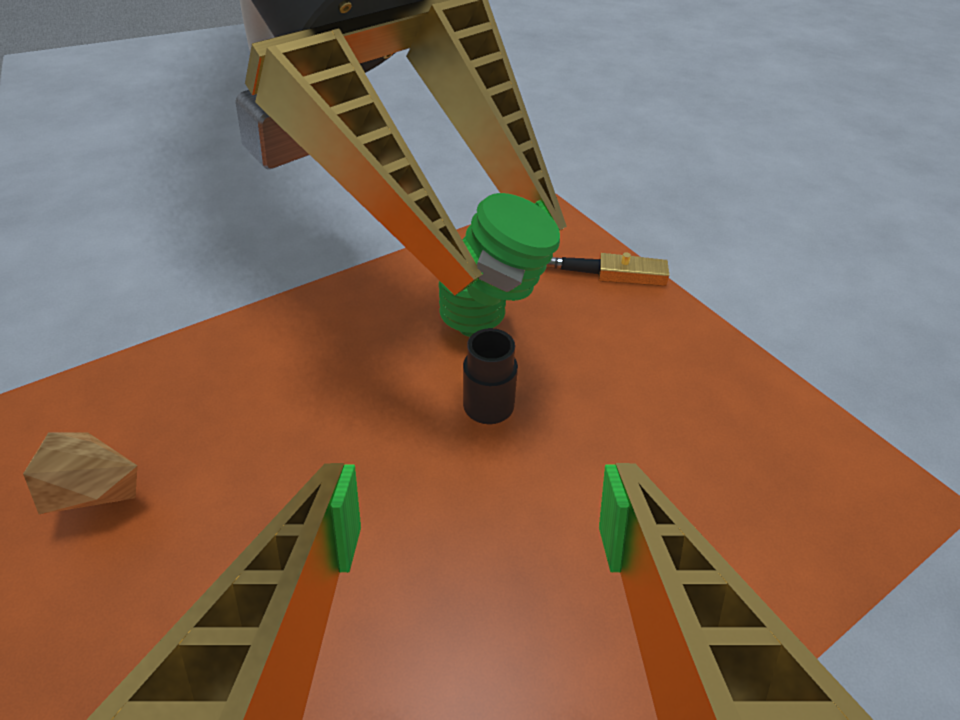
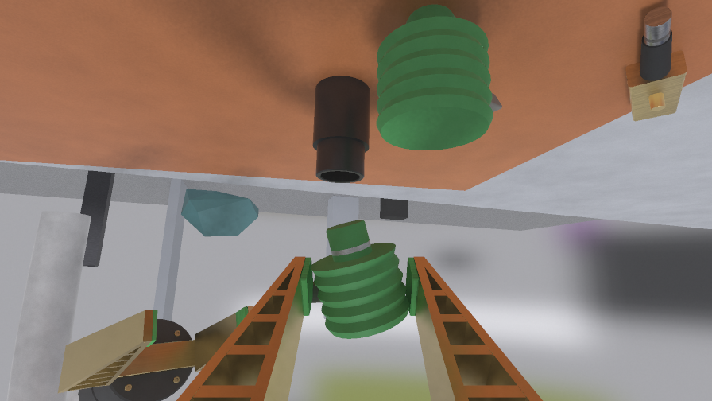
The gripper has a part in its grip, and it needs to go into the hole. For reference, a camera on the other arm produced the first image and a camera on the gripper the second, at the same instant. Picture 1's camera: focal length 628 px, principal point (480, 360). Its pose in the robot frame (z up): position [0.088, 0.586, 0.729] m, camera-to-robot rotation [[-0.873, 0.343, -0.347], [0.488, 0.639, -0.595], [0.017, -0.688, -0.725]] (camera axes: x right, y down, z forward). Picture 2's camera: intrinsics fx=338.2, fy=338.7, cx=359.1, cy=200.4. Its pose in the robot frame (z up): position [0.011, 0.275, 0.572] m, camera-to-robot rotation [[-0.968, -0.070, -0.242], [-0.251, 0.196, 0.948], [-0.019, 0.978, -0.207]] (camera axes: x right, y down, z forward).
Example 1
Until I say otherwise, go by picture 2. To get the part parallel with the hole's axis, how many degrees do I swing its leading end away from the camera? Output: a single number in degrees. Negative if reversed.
+13
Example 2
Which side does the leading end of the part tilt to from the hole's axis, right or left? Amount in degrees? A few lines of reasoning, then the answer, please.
Leading end at (344, 224)
30 mm back along its center line: (363, 295)
If it were straight, that would be at (342, 301)
The difference has a component of 21.0 px right
At about 2.51 px/mm, that's 21.0 / 2.51 = 8.4 mm
Its tail end leans asin(8.4 / 30) = 16° that way, so its leading end points left
Answer: Left, 16°
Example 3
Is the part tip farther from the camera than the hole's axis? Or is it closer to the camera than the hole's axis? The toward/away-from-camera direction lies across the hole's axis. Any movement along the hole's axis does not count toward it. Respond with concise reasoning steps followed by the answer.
Picture 2: leading end at (344, 224), hole at (340, 177)
Picture 1: leading end at (483, 292), hole at (491, 344)
Let g be the gap along the axis, d the offset away from picture 2's camera, and s the offset to the right in picture 2
s ≈ 2.7 mm
In picture 2 it looks 19.1 mm out along the axis: 0.96 g + 0.27 d = 19.1
In picture 1 it looks 21.9 mm out along the axis: 0.71 g - 0.52 d + 0.48 s = 21.9
Solving: g = 22.4 mm, d = -9.0 mm
Answer: Closer
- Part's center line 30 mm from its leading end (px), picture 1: (511, 238)
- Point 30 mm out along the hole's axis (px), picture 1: (493, 292)
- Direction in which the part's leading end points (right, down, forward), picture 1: [-0.37, 0.65, 0.67]
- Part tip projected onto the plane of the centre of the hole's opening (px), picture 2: (346, 171)
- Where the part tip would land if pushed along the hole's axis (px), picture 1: (482, 330)
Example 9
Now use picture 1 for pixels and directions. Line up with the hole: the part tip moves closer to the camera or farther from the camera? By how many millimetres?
Closer, 8.6 mm
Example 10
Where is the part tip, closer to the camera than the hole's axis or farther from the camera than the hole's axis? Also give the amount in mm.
Farther, 8.6 mm
